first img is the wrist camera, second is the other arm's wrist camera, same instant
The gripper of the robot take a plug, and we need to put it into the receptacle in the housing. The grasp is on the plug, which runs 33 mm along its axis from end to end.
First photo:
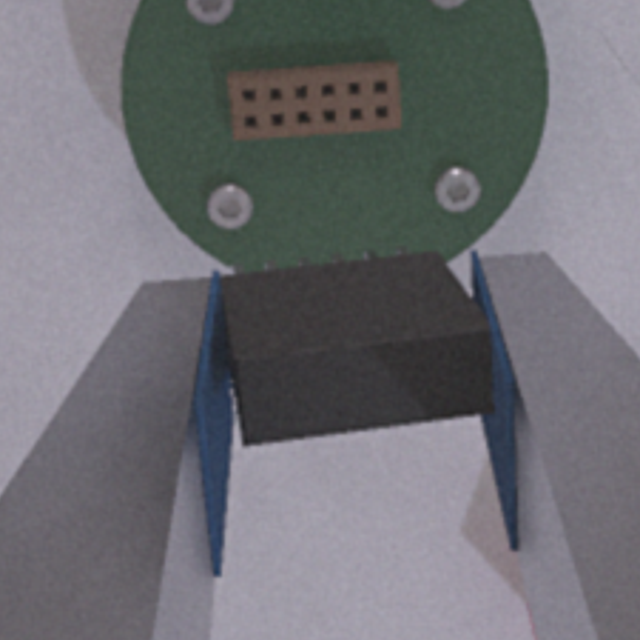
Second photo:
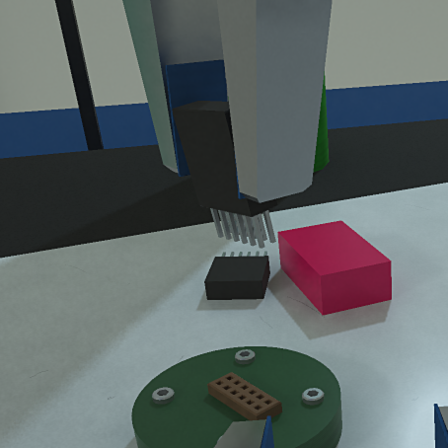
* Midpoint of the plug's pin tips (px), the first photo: (321, 275)
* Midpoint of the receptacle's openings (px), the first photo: (315, 104)
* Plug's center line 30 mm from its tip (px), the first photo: (363, 375)
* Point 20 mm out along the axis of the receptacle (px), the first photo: (316, 149)
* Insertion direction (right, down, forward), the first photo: [-0.07, -0.30, 0.95]
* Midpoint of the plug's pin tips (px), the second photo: (246, 239)
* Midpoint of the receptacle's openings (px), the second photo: (243, 391)
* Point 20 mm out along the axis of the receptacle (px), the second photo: (235, 329)
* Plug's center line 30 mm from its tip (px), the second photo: (214, 118)
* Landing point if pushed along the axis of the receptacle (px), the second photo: (263, 382)
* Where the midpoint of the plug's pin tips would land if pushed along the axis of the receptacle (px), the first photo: (318, 153)
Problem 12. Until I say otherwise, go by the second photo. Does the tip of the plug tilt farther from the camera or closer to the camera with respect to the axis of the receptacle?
Closer
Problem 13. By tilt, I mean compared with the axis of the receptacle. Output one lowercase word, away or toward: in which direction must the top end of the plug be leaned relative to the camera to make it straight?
toward
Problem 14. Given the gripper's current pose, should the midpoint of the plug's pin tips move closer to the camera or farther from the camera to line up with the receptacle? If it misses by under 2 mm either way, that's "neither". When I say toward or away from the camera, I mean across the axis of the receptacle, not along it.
Closer
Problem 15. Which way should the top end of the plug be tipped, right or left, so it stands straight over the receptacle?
It should be tipped right.
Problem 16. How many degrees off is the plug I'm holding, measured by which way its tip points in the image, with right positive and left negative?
8°
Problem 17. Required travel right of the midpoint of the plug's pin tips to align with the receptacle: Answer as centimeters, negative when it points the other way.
-0.6
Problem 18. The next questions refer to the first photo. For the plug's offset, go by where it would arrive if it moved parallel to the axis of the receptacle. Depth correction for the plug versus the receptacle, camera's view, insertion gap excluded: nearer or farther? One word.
nearer
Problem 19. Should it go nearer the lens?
Yes
